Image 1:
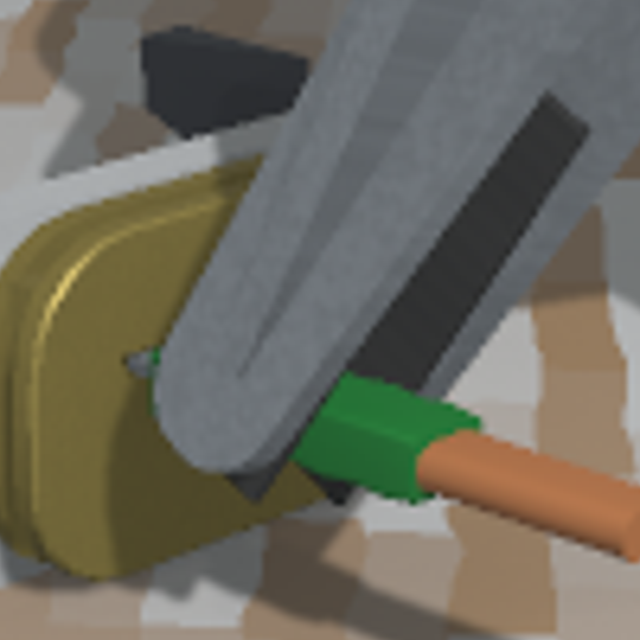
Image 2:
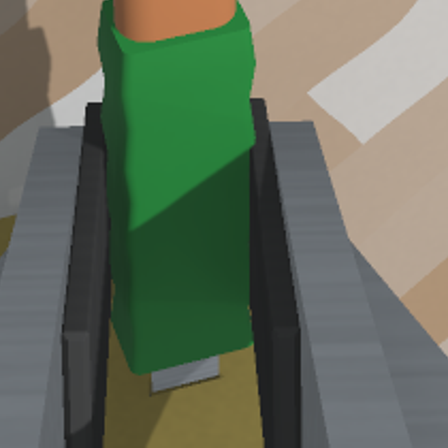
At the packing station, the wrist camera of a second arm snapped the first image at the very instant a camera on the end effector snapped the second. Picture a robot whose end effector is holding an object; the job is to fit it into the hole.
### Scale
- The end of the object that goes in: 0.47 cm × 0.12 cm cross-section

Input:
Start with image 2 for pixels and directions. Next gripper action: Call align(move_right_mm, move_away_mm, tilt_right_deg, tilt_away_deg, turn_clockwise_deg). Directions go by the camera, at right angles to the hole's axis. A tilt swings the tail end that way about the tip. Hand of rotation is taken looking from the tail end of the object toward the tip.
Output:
align(-0.1, 0.1, 0, 0, 0)
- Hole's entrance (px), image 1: (144, 359)
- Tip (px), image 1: (145, 358)
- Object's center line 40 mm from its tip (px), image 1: (535, 489)
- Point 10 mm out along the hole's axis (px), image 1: (234, 390)
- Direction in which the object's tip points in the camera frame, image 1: [-0.68, -0.23, 0.70]
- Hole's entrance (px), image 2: (182, 377)
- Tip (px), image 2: (182, 376)
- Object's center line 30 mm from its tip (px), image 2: (175, 36)
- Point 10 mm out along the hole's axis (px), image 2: (179, 273)
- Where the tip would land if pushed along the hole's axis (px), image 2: (183, 378)
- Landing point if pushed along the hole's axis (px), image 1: (144, 358)

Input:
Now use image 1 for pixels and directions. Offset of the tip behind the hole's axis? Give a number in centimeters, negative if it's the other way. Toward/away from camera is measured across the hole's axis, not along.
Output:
-0.01
